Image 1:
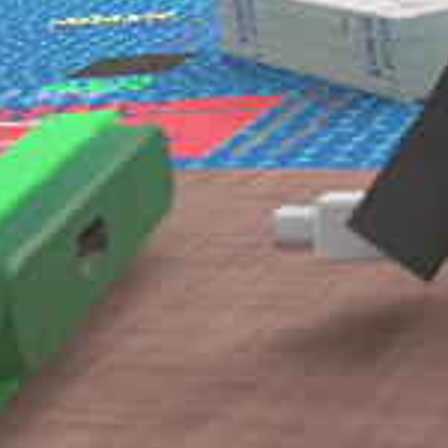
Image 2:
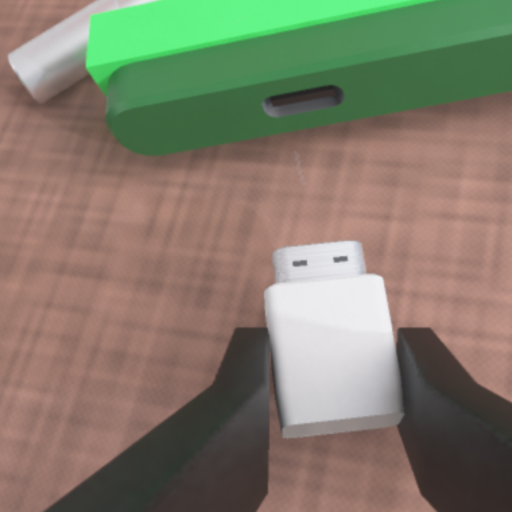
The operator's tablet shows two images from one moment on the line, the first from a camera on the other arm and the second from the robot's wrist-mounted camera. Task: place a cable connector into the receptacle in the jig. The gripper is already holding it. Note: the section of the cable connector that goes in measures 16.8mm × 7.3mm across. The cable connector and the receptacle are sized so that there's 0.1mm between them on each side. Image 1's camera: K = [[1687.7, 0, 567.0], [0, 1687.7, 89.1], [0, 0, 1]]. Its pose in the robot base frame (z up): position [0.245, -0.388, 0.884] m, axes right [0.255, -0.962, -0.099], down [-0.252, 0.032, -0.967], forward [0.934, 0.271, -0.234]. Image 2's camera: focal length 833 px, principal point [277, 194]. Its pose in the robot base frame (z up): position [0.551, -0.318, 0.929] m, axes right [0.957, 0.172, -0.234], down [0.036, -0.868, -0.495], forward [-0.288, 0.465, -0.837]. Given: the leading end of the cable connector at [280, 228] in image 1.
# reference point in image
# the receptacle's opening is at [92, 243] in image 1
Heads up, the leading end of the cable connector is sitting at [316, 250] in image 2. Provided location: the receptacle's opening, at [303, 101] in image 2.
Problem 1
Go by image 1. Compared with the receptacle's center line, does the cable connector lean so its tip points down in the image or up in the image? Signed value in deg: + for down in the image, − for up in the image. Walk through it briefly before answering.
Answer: Tip at [280, 228]
10 mm back along its center line: [335, 226]
If it were straight, that would be at [334, 223]
The difference has a component of 3.6 px down in the image
At about 5.48 px/mm, that's 3.6 / 5.48 = 0.7 mm
Its rear end leans asin(0.7 / 10) = 4° that way, so its tip points up in the image
Answer: -4
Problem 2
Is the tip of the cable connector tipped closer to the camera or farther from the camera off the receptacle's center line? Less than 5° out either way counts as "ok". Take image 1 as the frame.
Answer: ok
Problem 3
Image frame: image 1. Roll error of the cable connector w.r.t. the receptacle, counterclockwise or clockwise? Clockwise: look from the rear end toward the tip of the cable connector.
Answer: clockwise
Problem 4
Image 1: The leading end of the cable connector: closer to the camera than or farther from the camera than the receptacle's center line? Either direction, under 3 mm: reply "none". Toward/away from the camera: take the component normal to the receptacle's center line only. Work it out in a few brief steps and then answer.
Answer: Image 1: tip at [280, 228], receptacle at [92, 243]
Image 2: tip at [316, 250], receptacle at [303, 101]
Let g be the gap along the axis, d the offset away from image 1's camera, and s the offset downward in image 1
s ≈ 0.1 mm
In image 1 it looks 33.1 mm out along the axis: 0.95 g + 0.32 d = 33.1
In image 2 it looks 0.0 mm across the axis (right is positive): 0.99 d - 0.15 s = 0.0
Solving: g = 34.8 mm, d = 0.0 mm
Answer: none
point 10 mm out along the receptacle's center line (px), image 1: [146, 239]
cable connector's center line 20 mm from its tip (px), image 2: [331, 355]
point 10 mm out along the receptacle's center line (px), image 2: [306, 140]
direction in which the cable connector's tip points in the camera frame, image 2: [-0.11, -0.88, 0.46]
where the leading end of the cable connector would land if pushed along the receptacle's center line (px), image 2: [303, 101]
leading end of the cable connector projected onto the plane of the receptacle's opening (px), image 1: [92, 244]
